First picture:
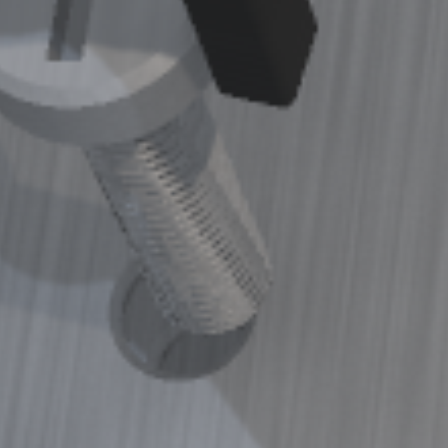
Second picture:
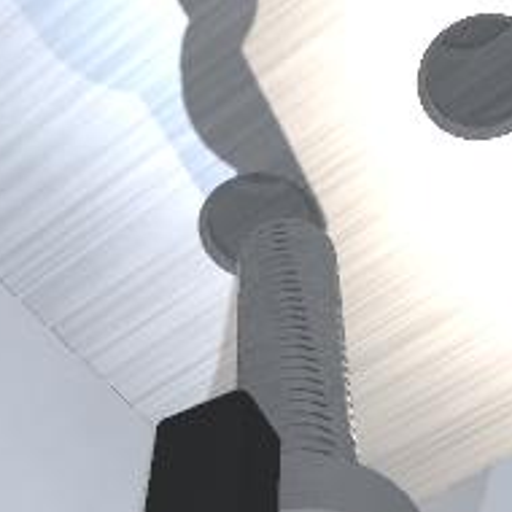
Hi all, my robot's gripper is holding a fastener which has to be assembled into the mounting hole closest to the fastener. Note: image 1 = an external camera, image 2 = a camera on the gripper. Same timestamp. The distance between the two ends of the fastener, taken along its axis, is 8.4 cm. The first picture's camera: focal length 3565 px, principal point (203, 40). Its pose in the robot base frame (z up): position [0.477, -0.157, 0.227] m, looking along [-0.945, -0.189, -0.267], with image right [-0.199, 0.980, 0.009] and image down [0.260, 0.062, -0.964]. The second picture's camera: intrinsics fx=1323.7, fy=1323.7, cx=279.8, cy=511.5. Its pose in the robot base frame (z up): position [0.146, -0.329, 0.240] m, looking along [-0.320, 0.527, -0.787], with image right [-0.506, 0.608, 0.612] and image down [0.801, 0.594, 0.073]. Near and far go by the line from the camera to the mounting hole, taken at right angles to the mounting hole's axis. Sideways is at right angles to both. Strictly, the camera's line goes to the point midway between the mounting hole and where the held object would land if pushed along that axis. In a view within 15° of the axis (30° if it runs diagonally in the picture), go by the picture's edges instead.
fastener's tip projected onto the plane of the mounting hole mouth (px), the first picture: (219, 295)
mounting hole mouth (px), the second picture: (259, 228)
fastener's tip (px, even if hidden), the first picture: (213, 281)
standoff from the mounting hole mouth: 5.7 mm

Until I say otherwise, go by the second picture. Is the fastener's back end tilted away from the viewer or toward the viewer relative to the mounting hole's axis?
toward

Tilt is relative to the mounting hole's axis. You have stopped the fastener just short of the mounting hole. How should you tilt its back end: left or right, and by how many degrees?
Left, 2°

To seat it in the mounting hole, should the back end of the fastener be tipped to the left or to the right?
left
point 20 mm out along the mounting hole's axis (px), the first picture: (157, 259)
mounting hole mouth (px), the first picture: (182, 309)
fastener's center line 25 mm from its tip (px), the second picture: (291, 342)
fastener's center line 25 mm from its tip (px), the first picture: (177, 201)
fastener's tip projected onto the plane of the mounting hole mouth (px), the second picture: (288, 241)

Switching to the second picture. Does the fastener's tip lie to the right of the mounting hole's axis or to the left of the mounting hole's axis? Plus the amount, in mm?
4.8 mm right

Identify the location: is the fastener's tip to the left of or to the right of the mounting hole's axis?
right
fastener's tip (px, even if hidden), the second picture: (288, 260)
